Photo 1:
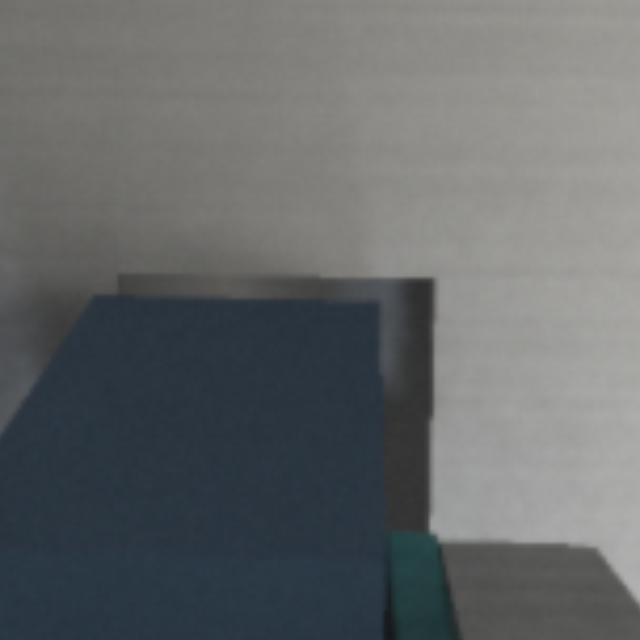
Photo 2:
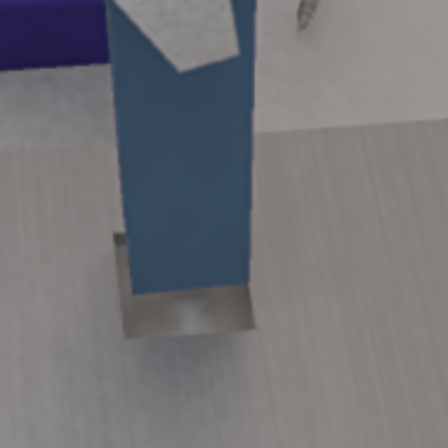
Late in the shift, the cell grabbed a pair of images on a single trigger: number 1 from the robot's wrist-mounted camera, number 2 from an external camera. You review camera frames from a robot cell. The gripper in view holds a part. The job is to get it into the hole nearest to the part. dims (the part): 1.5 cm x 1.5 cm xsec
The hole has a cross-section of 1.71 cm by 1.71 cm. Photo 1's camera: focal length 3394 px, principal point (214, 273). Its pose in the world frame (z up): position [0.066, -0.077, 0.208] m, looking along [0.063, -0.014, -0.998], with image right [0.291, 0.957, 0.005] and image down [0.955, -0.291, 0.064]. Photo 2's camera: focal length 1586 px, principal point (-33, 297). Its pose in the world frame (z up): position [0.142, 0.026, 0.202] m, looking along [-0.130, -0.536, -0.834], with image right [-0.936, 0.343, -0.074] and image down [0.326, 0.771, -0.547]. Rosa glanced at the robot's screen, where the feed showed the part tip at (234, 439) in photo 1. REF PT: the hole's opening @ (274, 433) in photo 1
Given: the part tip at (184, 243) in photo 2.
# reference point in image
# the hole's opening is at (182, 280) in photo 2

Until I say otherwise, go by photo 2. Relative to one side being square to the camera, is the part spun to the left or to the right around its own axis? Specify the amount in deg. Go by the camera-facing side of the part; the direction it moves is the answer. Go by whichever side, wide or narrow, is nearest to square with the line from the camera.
Right, 5°
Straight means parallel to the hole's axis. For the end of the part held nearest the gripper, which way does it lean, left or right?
left
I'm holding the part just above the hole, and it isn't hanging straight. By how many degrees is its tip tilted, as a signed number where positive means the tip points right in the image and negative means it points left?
3°
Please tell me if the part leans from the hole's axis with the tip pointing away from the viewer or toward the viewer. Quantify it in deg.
Toward, 2°
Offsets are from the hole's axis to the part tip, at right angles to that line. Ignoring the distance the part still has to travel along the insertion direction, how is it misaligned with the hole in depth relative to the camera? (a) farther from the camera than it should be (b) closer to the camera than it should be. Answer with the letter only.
a
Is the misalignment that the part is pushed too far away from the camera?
Yes
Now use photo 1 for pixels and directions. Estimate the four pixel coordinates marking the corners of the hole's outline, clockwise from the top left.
(118, 273), (435, 278), (428, 593), (113, 587)
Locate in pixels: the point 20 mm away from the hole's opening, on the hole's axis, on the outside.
(283, 479)
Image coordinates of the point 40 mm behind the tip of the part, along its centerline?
(195, 600)
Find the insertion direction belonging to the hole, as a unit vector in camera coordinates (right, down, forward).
[-0.01, -0.06, 1.00]
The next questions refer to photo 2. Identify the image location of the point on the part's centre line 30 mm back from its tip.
(179, 84)
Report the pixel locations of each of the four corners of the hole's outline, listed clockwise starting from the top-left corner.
(112, 232), (238, 223), (256, 330), (124, 339)
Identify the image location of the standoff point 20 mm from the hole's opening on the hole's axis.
(189, 189)
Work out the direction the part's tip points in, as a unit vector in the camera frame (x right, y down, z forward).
[0.13, 0.58, 0.80]
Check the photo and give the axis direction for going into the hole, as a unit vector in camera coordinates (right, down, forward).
[0.07, 0.55, 0.83]
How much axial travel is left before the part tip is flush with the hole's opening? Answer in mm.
5 mm
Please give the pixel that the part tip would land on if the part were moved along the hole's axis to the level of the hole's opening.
(182, 266)
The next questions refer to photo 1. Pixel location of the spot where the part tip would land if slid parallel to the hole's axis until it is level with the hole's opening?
(233, 428)
